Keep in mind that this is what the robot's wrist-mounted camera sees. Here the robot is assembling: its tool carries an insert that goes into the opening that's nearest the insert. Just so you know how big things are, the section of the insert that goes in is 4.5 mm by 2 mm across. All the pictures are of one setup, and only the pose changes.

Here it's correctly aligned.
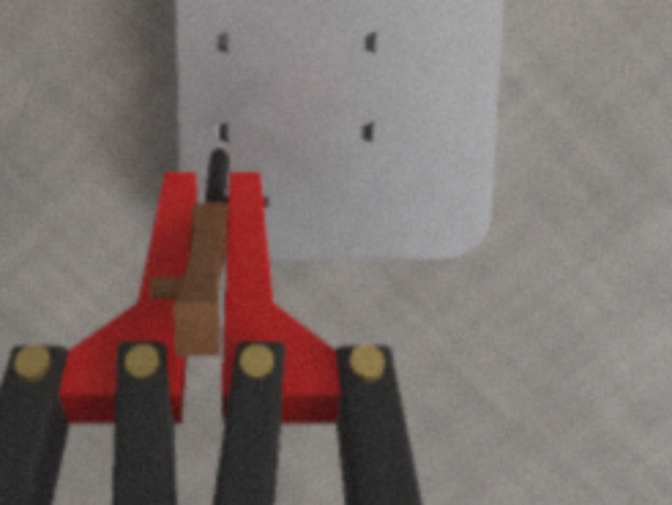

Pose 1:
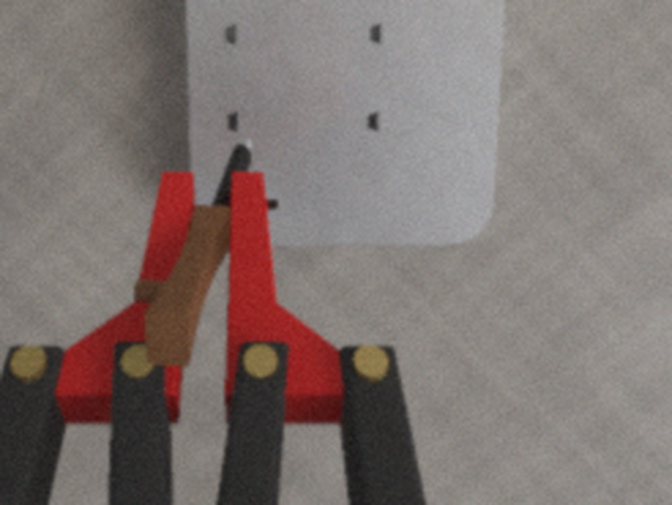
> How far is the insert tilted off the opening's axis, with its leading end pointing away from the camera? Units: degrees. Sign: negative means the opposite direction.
-3
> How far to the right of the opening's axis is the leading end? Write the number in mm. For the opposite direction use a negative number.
+3.4
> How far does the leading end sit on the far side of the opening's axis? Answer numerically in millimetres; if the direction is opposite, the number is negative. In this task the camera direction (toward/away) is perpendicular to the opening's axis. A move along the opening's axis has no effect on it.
-0.9
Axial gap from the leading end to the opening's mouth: 16.3 mm

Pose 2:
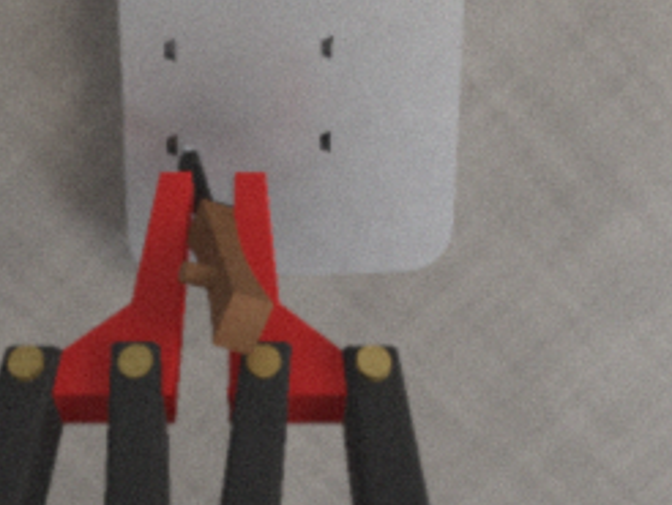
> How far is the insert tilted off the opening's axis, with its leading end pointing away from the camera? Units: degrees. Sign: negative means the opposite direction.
+1
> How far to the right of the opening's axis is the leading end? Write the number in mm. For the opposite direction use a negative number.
+2.8
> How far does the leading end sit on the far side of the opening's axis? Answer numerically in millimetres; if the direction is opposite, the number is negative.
+1.1
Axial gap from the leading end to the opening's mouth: 0.9 mm

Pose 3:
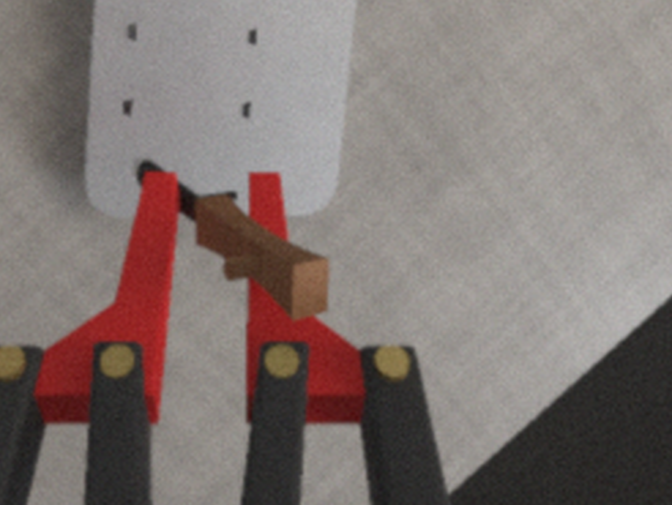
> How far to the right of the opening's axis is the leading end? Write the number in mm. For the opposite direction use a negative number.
-0.7
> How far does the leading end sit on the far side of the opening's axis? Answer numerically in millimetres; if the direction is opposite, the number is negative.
-2.5
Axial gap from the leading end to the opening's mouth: 49.8 mm

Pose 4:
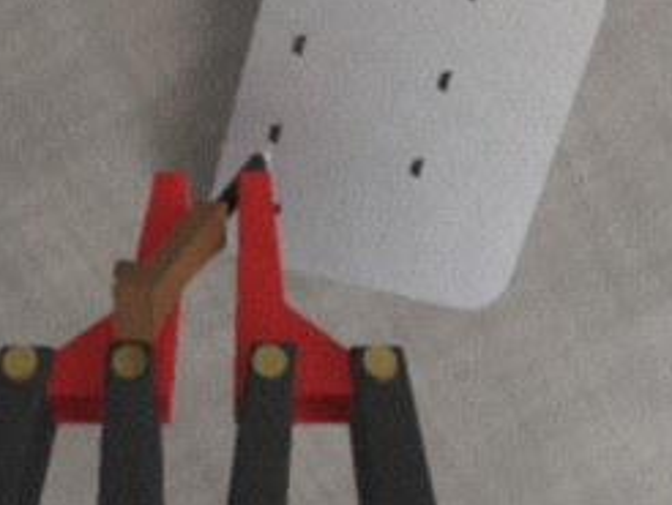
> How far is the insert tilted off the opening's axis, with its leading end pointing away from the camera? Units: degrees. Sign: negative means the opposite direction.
+3
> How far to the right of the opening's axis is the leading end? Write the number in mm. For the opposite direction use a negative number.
-1.9
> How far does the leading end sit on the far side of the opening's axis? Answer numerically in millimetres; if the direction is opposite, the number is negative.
+2.1
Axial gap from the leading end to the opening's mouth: 8.6 mm

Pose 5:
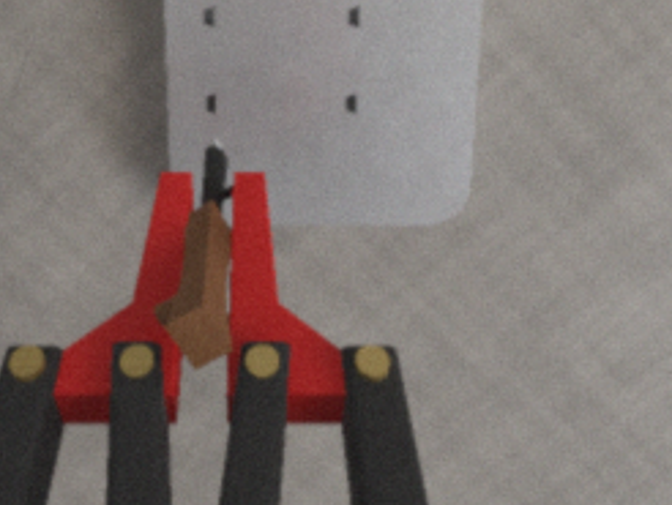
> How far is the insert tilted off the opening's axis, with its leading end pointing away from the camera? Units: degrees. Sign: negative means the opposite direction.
0
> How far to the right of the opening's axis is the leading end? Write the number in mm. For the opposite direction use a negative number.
+2.9
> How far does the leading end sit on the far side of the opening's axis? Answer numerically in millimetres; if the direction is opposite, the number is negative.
+2.5
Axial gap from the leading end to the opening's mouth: 17.5 mm

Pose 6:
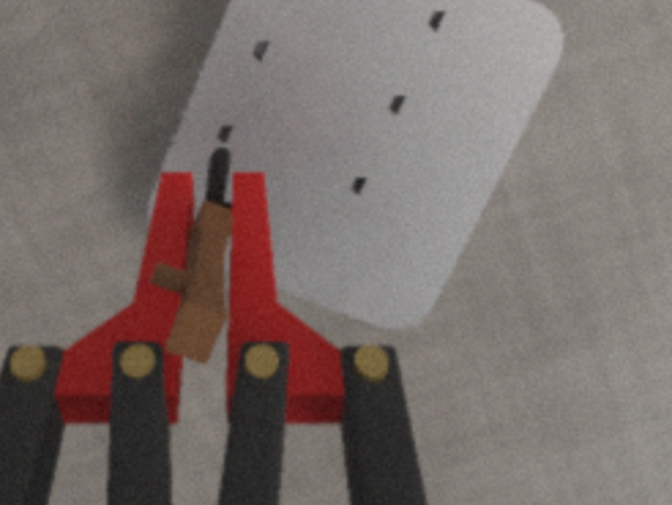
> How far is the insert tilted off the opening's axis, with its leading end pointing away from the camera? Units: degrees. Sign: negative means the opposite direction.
0
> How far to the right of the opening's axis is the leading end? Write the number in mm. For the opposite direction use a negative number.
-0.2
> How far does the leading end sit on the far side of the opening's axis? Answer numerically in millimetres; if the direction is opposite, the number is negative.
0.0
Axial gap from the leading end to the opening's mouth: 9.5 mm

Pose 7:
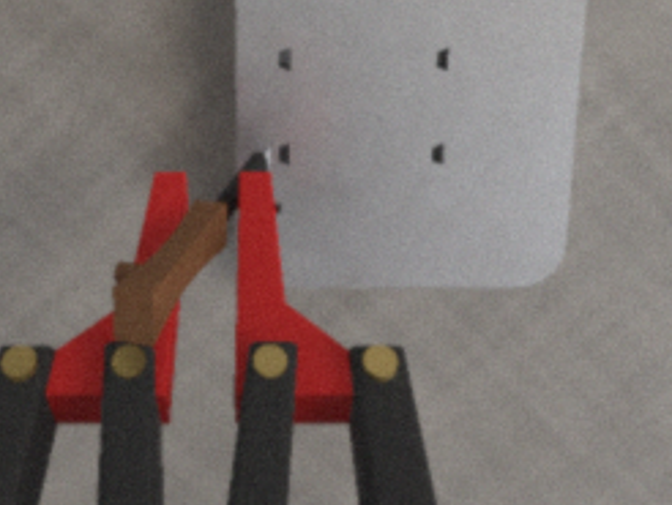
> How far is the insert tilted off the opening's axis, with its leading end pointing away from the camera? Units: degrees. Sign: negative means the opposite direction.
+2
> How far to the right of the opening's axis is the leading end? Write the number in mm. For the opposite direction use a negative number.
-3.6
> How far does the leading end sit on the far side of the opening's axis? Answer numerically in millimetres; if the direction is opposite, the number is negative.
-0.2
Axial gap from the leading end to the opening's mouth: 1.1 mm
